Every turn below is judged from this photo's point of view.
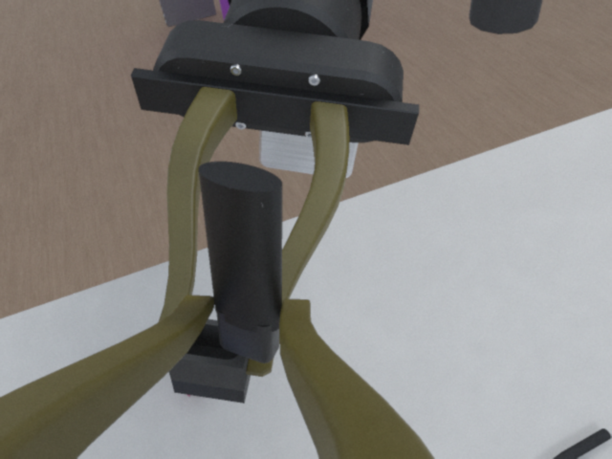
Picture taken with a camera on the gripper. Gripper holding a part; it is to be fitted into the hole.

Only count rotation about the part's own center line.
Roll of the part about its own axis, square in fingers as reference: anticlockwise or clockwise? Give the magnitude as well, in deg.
20.5° clockwise
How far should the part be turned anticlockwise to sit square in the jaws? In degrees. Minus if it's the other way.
20.5
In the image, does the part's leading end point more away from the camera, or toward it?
Away
